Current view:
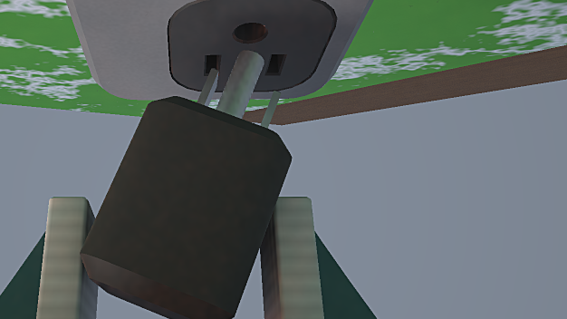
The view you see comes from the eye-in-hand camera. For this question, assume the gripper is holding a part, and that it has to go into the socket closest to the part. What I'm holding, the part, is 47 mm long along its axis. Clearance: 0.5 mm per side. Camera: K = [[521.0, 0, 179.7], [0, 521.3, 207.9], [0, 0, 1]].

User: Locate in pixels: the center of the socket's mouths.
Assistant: (246, 51)
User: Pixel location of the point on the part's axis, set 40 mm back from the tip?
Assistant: (167, 270)
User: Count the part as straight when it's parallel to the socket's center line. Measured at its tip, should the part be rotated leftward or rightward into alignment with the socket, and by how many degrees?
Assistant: Leftward, 22°
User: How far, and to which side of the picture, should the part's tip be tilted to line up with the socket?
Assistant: 22° to the left
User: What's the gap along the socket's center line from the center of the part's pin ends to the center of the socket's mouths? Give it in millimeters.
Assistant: 5 mm
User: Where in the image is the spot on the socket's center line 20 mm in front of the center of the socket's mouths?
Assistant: (250, 149)
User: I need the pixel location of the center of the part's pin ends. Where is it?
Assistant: (248, 73)
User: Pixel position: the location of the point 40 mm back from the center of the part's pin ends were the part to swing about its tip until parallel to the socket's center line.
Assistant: (256, 287)
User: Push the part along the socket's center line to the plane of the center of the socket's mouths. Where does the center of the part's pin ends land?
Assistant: (247, 49)
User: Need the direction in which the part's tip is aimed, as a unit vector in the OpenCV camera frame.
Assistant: [0.37, -0.90, 0.24]
